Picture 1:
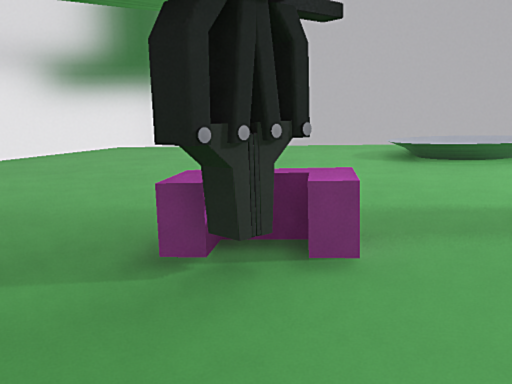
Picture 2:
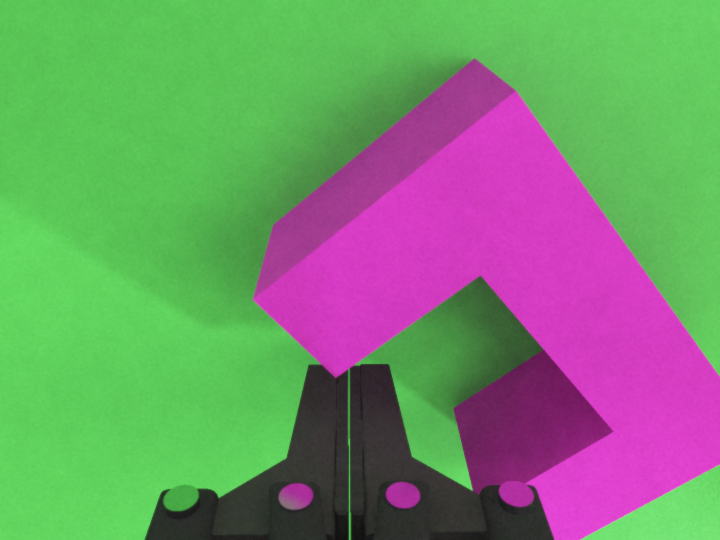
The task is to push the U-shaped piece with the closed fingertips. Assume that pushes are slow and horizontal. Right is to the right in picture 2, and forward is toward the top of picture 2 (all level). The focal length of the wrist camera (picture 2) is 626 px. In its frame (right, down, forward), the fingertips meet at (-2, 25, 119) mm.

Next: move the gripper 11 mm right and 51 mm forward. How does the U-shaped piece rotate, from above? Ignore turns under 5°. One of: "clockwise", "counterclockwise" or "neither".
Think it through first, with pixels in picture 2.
The push goes from (349, 401) to (419, 132).
In picture 2, it goes mostly up.
The center of mass is at (525, 314). Projected to the push's height, it's at (522, 307).
The push's line passes left of the center of mass.
Pushing up, left of the center of mass, turns it clockwise.
Answer: clockwise

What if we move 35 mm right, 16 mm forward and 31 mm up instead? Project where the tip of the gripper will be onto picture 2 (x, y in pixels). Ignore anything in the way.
(610, 453)

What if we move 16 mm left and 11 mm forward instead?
(257, 352)
